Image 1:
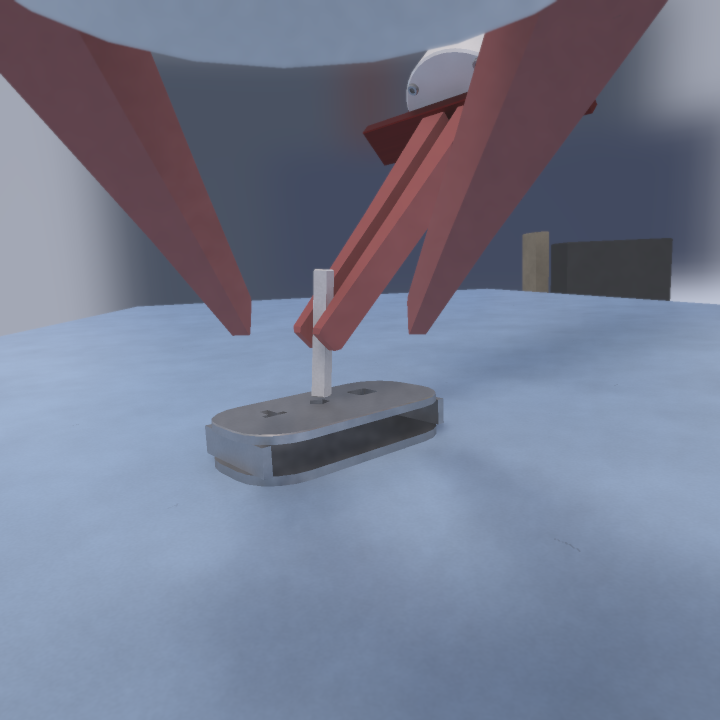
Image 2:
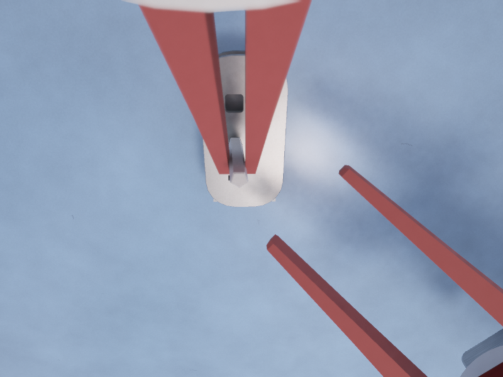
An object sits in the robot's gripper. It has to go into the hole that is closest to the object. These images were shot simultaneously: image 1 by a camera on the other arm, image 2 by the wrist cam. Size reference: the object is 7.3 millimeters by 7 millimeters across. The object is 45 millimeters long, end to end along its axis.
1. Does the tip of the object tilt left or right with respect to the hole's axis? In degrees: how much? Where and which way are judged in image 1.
4° left
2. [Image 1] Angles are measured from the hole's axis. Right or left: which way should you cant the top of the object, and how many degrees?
Left, 4 degrees
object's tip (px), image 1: (320, 395)
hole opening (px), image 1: (319, 401)
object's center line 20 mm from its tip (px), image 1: (321, 340)
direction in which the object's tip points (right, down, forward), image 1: [-0.03, 0.99, 0.16]
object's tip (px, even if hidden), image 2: (235, 143)
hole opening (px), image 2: (235, 142)
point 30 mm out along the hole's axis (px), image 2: (233, 168)
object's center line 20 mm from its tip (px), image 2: (236, 157)
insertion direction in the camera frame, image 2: [-0.02, -0.49, 0.87]
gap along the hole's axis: 2 mm
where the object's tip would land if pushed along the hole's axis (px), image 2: (235, 141)
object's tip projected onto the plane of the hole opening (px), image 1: (320, 401)
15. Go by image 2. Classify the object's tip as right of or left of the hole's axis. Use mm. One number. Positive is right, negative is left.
0
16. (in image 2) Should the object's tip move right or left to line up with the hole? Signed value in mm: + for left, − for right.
0
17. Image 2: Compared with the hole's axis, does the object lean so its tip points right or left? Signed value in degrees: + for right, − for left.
-3
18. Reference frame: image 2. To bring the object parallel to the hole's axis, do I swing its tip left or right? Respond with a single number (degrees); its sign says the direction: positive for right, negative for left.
3
